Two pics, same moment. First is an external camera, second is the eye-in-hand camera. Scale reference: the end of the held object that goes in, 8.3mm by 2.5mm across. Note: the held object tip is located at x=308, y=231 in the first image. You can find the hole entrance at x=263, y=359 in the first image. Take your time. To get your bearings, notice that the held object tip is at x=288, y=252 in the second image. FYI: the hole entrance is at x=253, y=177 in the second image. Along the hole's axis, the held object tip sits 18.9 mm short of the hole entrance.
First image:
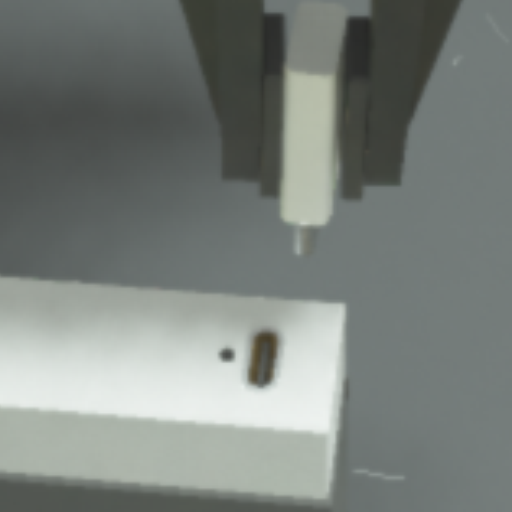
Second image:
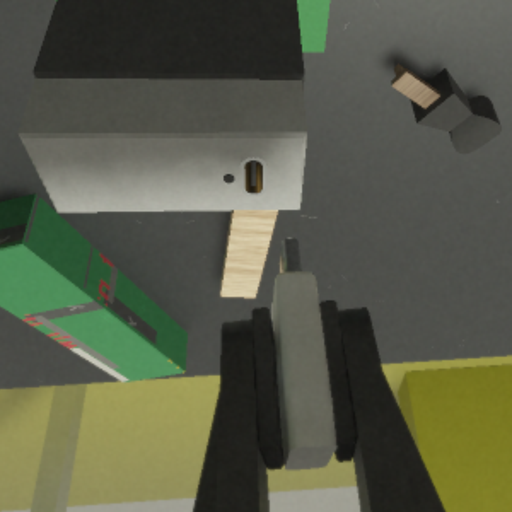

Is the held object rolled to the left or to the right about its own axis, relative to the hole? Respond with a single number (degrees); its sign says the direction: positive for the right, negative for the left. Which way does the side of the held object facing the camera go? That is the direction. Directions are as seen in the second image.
2
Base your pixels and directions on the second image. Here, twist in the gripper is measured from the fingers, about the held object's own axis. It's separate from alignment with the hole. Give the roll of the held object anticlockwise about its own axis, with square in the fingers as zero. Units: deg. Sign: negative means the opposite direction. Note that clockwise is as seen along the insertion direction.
-7
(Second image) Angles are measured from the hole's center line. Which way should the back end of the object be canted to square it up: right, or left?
It should be canted left.
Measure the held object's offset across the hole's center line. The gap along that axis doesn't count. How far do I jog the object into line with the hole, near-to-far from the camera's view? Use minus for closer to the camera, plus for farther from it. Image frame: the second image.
+4.0 mm
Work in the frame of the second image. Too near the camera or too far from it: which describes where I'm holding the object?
Too near the camera.
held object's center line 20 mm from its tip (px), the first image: x=313, y=108
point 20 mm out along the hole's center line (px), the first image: x=260, y=248
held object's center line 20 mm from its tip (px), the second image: x=301, y=376
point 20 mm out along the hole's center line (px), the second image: x=255, y=272
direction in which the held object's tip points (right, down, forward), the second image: [-0.10, -0.82, 0.57]
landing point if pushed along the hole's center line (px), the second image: x=282, y=161
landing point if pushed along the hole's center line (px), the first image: x=308, y=336
